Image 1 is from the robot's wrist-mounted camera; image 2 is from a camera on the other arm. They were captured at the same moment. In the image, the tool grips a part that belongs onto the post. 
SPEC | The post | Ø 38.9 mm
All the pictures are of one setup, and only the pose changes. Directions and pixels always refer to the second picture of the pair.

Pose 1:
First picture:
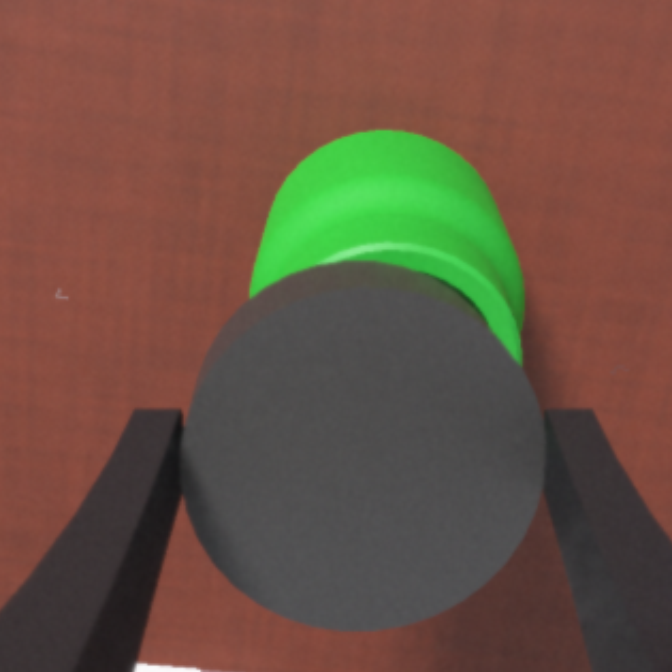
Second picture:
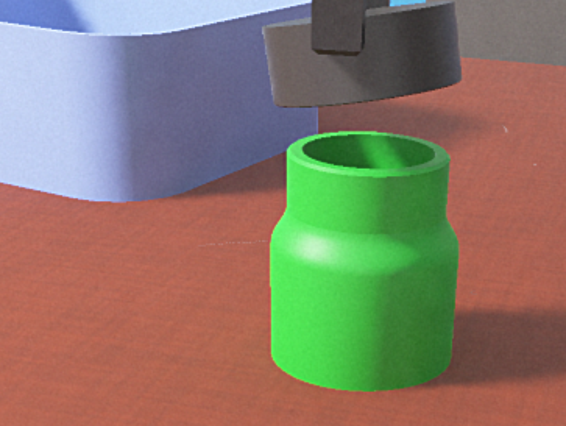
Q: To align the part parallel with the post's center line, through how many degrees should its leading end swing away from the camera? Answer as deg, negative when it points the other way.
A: 6.1
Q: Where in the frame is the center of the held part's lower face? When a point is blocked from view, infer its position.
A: [367, 91]
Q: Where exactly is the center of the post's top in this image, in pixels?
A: [368, 150]

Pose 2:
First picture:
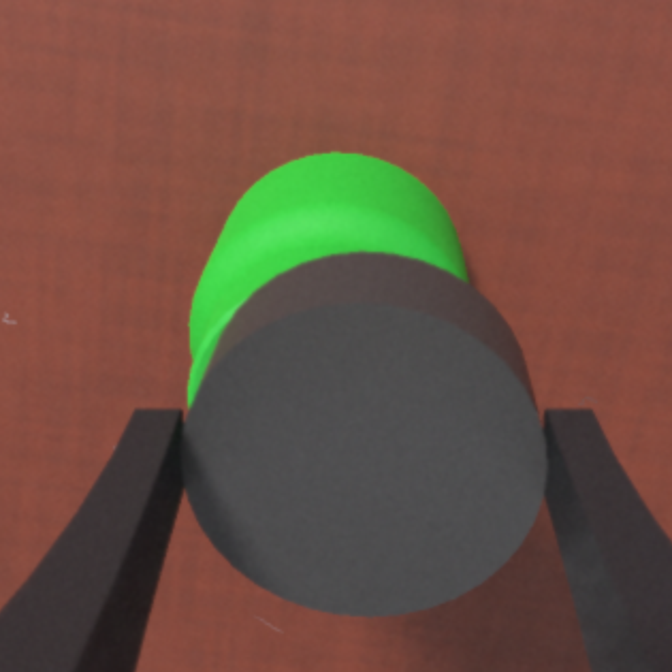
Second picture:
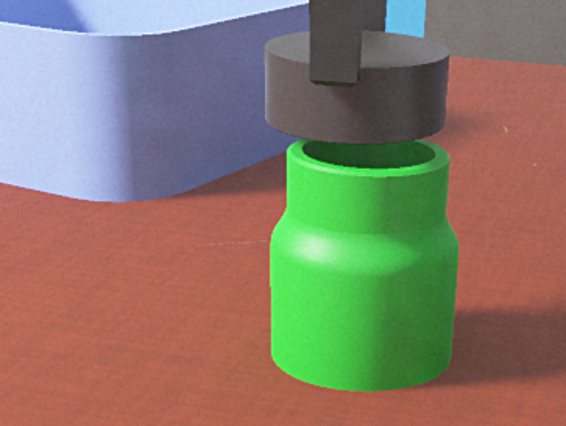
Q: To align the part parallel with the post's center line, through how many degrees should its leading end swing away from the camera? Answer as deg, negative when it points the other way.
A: -1.3
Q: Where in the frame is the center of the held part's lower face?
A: [355, 120]
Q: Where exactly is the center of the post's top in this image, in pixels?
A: [368, 150]

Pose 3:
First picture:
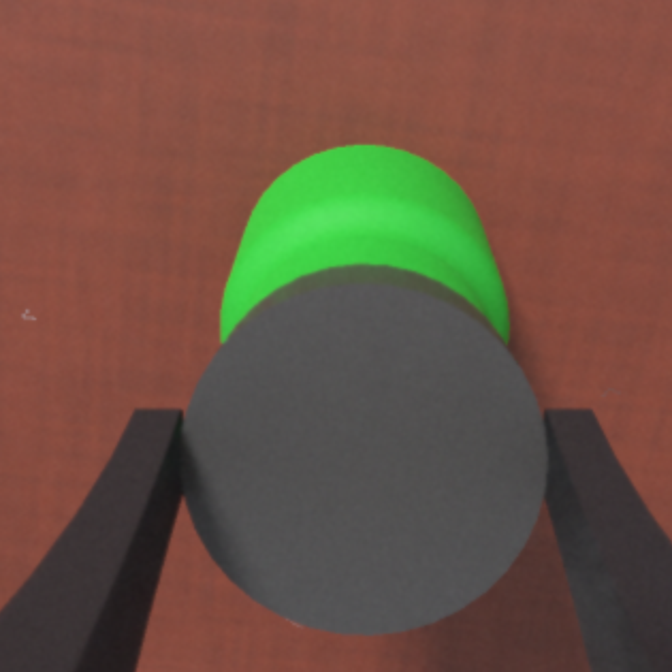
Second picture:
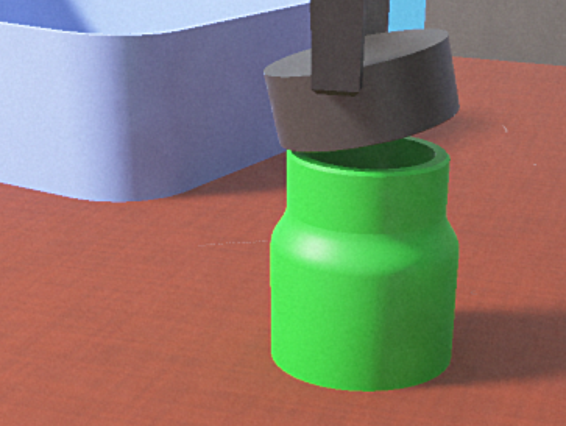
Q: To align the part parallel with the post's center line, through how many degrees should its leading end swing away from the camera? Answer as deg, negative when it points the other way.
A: 0.9
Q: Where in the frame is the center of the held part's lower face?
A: [369, 124]
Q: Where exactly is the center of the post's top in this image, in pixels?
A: [368, 150]

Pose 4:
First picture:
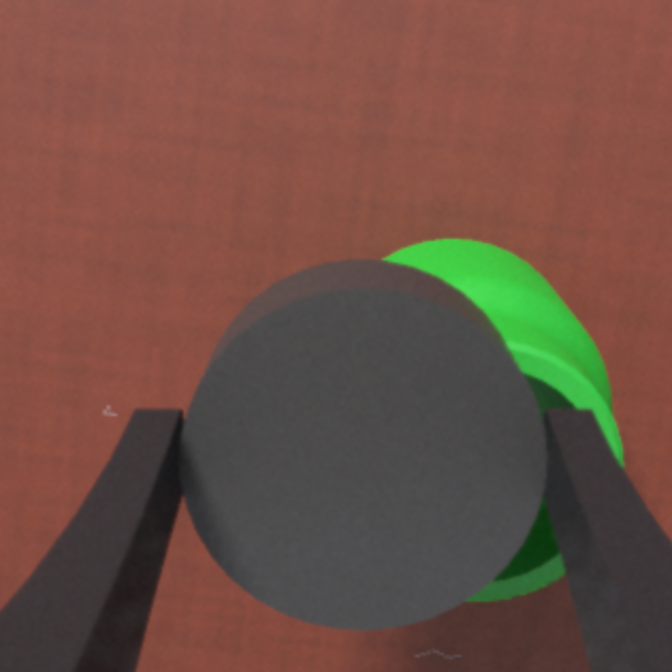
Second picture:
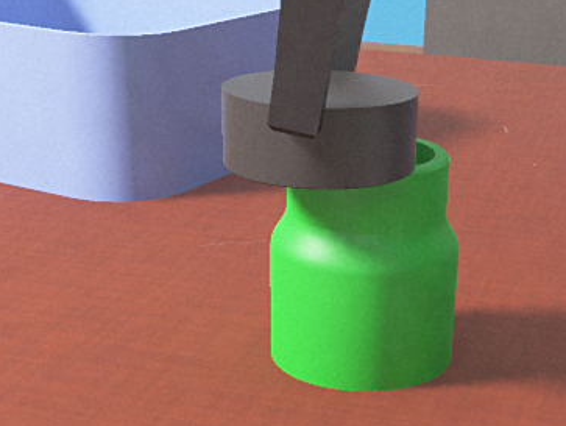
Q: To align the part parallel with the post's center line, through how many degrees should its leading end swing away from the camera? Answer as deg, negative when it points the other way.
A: 0.9
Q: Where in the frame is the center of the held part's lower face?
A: [319, 164]
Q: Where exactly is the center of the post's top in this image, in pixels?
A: [368, 150]

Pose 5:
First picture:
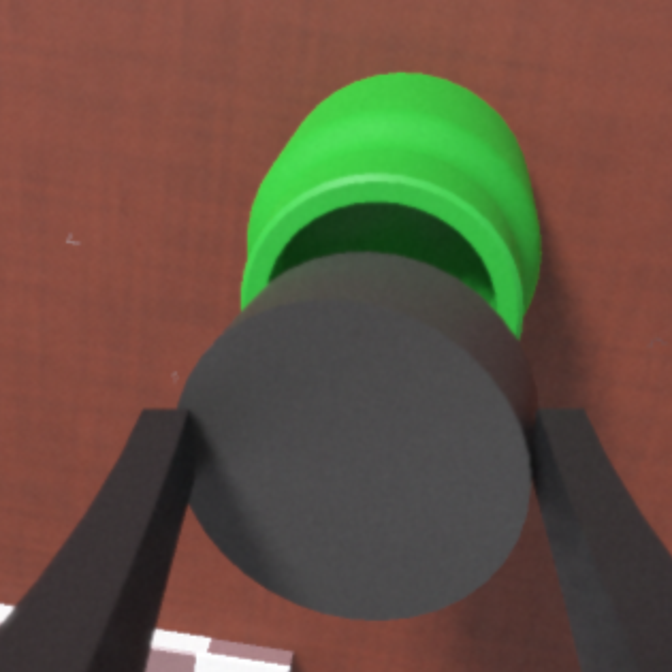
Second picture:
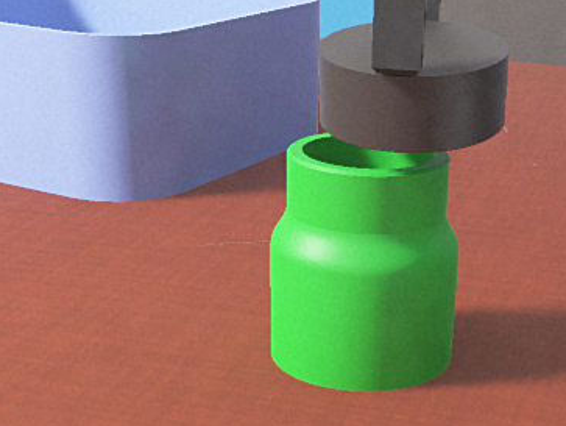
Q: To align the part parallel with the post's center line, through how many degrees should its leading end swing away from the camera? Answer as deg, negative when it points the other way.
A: -6.7
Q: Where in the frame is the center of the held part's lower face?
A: [412, 119]
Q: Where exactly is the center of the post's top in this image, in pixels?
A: [368, 150]
